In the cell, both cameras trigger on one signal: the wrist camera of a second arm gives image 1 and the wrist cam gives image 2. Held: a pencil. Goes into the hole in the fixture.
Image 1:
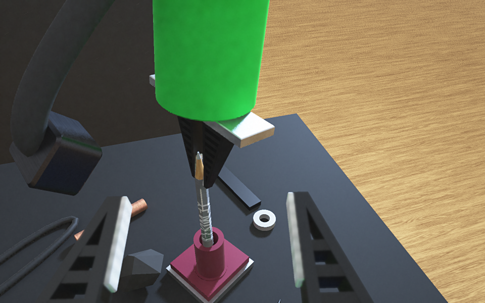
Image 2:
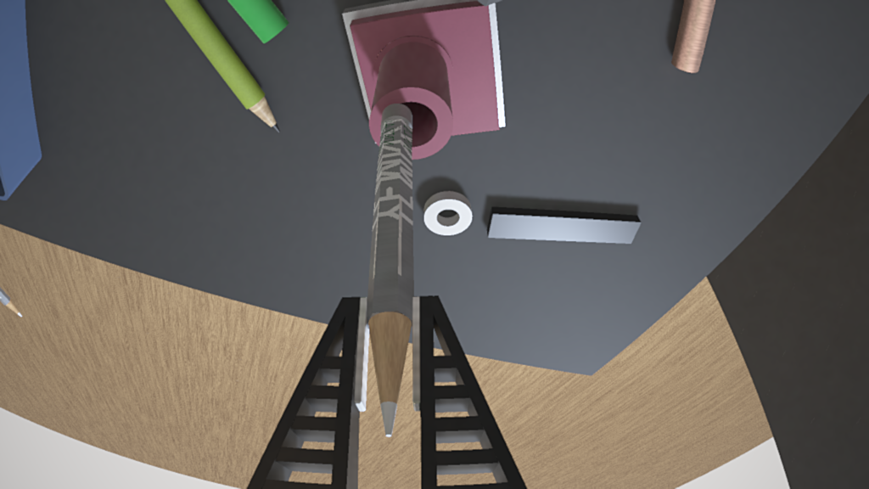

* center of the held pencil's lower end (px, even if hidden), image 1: x=208, y=243
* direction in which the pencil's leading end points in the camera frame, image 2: [-0.04, -0.70, 0.71]
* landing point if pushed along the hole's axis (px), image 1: x=208, y=244
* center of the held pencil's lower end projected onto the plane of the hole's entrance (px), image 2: x=396, y=114
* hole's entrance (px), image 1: x=208, y=238

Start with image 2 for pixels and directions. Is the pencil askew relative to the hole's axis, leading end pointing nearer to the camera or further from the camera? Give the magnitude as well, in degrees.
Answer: 0°
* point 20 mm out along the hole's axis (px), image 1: x=207, y=221
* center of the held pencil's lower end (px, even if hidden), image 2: x=396, y=115
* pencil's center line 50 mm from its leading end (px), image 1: x=203, y=198
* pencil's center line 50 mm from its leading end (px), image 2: x=392, y=239

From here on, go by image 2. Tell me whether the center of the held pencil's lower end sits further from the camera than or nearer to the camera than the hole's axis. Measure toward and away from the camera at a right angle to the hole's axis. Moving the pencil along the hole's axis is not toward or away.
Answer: nearer
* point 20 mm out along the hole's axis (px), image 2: x=409, y=165
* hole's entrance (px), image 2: x=411, y=125
